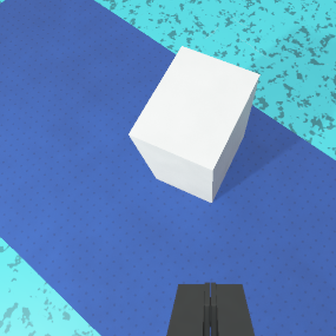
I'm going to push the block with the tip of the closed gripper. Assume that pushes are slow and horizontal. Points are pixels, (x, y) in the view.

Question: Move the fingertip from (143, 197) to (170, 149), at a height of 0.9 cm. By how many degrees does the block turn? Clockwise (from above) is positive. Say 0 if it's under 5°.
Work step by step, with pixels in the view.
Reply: In the view, it goes mostly up.
The center of mass is at (199, 135). Projected to the push's height, it's at (200, 152).
The push's line passes left of the center of mass.
Pushing up, left of the center of mass, turns it clockwise.
Answer: 28
